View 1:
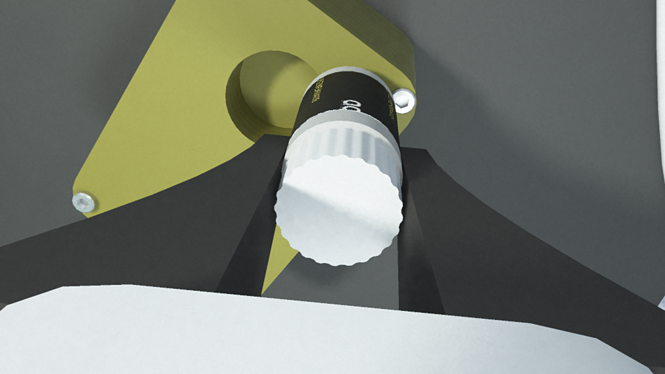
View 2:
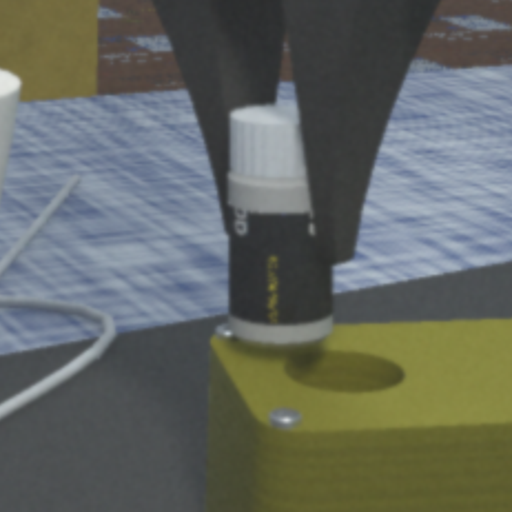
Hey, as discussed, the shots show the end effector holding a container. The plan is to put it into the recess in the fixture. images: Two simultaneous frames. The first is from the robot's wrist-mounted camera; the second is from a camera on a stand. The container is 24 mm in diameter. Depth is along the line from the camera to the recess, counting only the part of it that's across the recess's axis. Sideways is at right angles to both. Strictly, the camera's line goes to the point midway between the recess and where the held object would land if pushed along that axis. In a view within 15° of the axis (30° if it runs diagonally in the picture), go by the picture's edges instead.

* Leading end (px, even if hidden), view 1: x=348, y=110
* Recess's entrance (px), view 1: x=276, y=101
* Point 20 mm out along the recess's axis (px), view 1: x=259, y=130
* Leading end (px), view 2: x=280, y=335
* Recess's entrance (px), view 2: x=344, y=371
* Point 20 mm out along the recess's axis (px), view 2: x=347, y=285
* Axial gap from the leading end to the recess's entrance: 3 mm
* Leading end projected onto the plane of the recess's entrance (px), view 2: x=280, y=349
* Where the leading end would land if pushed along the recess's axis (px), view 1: x=349, y=105
